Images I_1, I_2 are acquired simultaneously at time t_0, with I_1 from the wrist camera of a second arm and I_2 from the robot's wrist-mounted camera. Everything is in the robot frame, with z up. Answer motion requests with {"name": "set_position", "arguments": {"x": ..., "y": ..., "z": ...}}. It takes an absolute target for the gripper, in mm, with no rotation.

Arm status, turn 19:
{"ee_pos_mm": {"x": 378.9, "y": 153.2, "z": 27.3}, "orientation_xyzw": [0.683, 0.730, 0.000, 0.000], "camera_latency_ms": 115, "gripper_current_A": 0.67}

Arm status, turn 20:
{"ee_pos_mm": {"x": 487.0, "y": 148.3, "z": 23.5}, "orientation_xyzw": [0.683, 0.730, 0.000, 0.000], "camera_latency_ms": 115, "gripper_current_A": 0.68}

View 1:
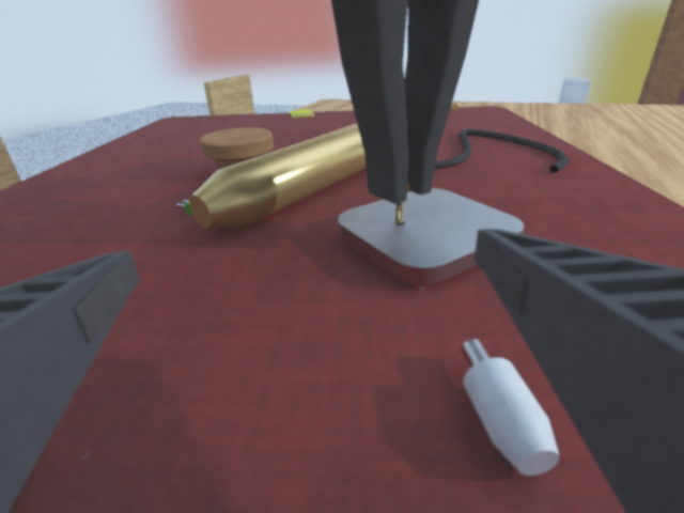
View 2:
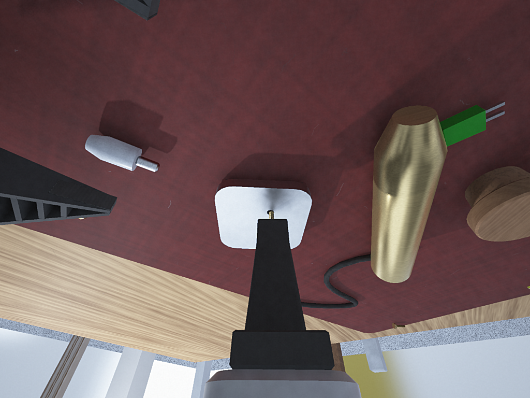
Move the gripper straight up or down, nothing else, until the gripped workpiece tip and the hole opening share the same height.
{"name": "set_position", "arguments": {"x": 487.0, "y": 148.3, "z": 23.3}}
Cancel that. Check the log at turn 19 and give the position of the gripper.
{"x": 378.9, "y": 153.2, "z": 27.3}
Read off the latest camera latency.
115 ms
